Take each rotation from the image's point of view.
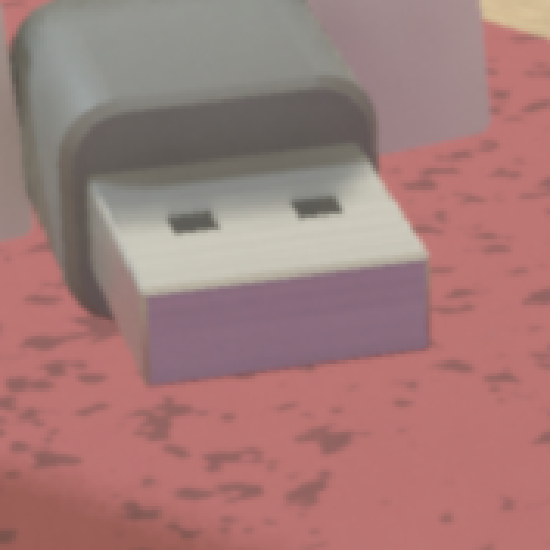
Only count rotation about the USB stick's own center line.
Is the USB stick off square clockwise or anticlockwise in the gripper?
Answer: Clockwise
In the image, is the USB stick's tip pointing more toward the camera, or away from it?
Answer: Toward
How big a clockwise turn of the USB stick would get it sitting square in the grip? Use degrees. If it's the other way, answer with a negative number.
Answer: -4
